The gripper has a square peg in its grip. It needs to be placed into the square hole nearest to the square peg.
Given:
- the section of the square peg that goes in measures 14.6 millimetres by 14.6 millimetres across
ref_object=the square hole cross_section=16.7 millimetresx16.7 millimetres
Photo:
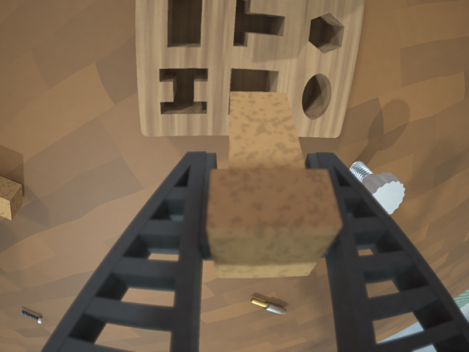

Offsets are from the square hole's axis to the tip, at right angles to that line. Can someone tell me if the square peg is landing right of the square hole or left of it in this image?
It's landing left of it.
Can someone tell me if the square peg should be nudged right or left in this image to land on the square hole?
It should be nudged right.
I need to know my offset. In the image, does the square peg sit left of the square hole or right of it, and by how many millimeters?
Left of it, 3.3 mm
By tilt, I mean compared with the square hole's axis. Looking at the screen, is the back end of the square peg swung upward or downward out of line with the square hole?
downward
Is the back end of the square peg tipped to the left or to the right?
left
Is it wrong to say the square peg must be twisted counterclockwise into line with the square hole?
Yes
